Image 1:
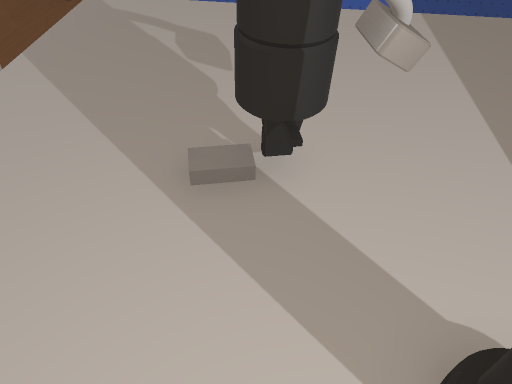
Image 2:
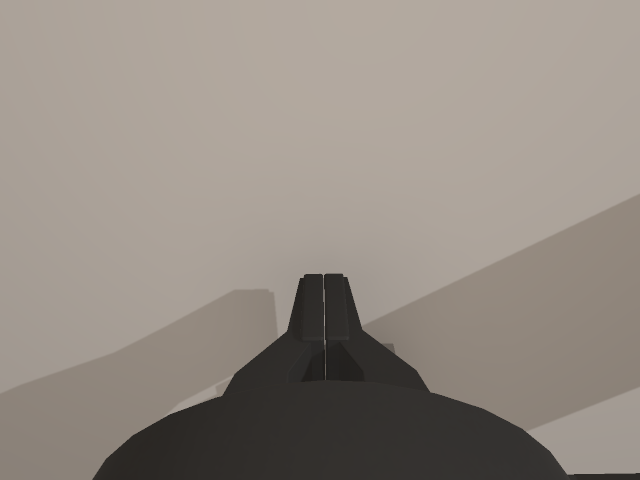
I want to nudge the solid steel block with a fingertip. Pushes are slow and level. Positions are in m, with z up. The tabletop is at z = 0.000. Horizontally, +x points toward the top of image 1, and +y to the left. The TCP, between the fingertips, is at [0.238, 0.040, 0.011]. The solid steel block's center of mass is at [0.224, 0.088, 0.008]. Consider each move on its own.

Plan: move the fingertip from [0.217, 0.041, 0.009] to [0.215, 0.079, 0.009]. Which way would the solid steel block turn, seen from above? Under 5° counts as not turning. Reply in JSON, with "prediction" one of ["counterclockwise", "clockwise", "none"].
{"prediction": "clockwise"}

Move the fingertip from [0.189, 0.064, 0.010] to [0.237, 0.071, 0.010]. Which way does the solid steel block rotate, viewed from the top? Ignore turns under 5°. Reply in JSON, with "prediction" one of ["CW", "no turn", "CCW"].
{"prediction": "CCW"}

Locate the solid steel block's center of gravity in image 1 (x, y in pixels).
[221, 163]

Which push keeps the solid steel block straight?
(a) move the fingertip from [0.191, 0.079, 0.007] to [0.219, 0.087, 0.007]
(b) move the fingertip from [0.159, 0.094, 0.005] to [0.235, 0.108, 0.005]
(a)

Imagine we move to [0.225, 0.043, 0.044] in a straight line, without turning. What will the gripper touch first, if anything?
Nothing

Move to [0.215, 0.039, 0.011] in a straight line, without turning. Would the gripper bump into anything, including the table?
No.

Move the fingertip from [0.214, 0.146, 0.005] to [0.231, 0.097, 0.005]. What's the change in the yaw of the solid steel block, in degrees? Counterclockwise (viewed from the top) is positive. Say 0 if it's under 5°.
-9

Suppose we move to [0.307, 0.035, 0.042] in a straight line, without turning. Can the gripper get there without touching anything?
Yes.

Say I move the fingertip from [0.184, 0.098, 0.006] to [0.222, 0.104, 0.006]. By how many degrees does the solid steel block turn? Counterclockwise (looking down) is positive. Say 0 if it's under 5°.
-27
